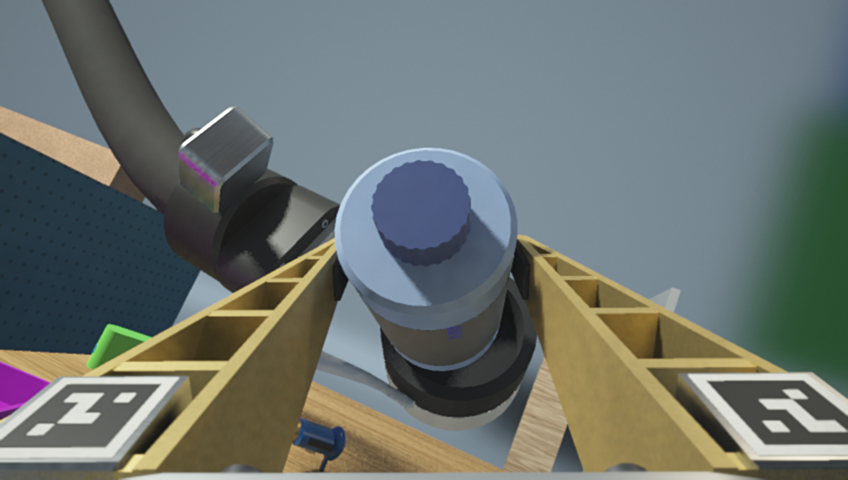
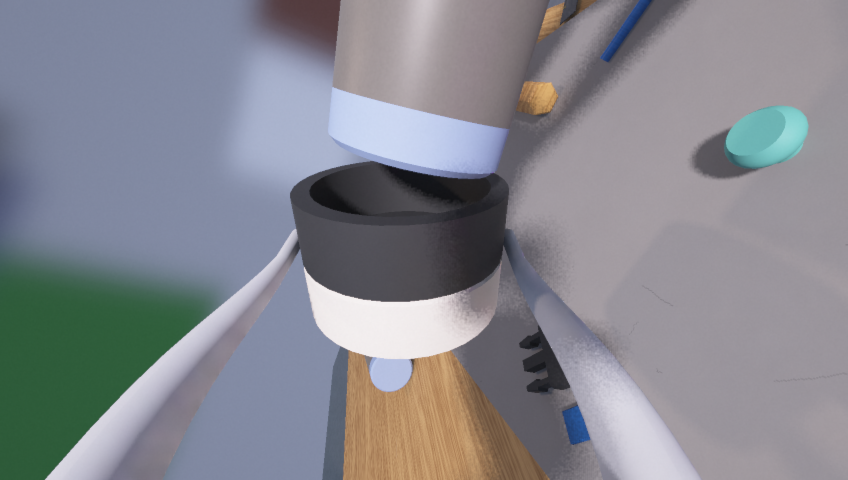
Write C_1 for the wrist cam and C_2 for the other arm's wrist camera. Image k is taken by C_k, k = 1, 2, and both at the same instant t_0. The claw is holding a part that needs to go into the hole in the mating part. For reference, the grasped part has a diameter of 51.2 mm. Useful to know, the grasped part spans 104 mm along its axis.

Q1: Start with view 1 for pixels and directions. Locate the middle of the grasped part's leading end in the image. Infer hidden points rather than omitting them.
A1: (441, 312)
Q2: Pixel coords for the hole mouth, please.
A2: (458, 323)
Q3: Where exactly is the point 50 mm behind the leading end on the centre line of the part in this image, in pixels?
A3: (434, 273)
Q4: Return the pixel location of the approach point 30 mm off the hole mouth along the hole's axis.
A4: (462, 289)
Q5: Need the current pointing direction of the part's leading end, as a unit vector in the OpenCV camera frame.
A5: [0.08, 0.39, 0.92]
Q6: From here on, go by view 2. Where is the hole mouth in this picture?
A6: (401, 183)
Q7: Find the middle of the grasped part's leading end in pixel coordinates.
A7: (413, 154)
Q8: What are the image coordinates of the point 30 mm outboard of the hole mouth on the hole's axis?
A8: (397, 85)
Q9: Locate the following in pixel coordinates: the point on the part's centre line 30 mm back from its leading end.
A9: (436, 44)
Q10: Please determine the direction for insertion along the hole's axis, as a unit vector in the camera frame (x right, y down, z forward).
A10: [0.01, 0.90, 0.44]
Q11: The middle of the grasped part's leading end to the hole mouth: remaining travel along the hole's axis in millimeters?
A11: 11.0 mm
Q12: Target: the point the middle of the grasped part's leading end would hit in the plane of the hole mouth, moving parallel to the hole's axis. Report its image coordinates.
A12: (414, 188)
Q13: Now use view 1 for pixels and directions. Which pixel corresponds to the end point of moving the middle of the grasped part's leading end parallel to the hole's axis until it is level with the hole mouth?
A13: (440, 323)
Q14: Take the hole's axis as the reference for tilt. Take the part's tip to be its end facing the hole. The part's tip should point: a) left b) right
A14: a
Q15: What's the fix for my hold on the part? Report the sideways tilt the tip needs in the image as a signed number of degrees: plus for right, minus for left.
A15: -4°
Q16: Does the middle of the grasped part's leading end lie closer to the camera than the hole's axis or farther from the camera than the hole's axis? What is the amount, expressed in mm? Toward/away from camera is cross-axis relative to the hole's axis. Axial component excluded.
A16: Closer, 1.1 mm
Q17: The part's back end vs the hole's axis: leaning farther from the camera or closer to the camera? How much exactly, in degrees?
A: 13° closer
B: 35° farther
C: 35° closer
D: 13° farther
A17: A
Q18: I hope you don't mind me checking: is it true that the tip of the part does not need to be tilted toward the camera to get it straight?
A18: No
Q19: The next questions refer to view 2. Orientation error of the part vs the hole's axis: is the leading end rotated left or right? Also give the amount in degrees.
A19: Left, 13°
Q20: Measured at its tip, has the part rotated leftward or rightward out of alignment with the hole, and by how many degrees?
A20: Leftward, 13°
